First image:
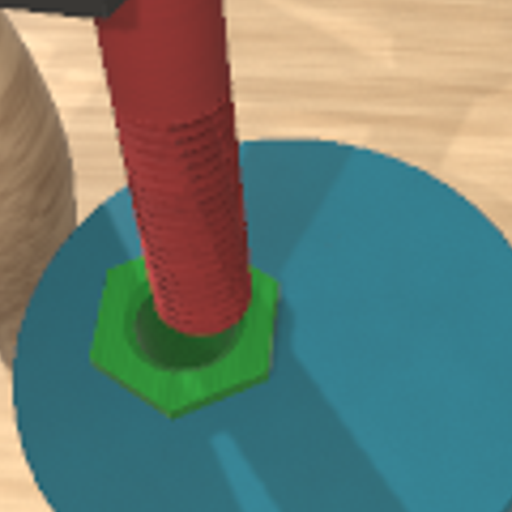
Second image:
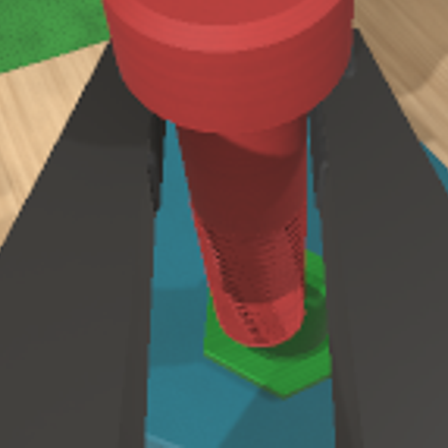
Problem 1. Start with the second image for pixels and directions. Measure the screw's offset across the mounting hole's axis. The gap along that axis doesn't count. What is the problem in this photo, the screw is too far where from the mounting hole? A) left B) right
A
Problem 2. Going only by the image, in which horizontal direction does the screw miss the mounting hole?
Leftward
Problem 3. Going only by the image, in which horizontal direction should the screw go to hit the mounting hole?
Rightward
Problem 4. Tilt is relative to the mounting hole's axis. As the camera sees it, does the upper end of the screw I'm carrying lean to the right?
No
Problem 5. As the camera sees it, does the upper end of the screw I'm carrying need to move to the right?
Yes
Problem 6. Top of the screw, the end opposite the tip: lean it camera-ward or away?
Away
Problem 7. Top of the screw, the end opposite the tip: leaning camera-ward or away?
Camera-ward
